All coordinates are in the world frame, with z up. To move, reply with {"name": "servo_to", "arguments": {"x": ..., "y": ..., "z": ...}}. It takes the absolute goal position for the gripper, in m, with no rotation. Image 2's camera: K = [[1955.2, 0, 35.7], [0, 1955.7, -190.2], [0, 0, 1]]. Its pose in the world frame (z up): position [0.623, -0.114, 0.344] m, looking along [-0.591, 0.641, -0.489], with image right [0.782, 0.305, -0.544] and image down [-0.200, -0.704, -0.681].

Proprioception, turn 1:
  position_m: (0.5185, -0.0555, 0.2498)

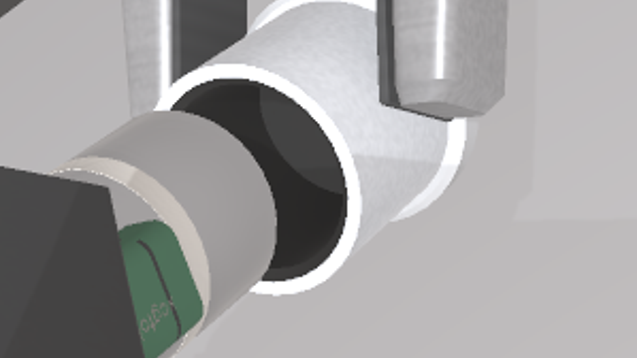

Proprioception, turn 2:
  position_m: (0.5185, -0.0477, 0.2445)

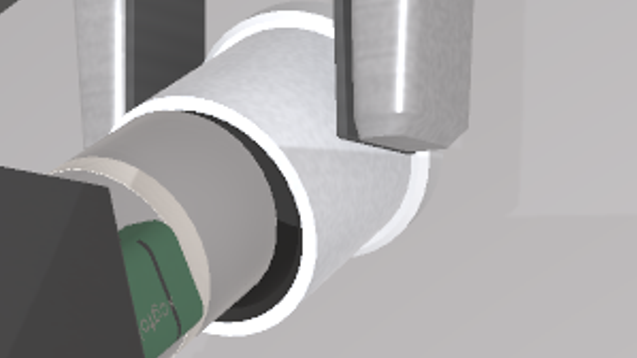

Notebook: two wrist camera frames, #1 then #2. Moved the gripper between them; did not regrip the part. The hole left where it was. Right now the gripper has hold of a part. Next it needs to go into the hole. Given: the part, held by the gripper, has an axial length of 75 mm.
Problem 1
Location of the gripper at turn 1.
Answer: (0.5185, -0.0555, 0.2498)
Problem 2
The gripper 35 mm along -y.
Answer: {"name": "servo_to", "arguments": {"x": 0.5185, "y": -0.0827, "z": 0.2445}}
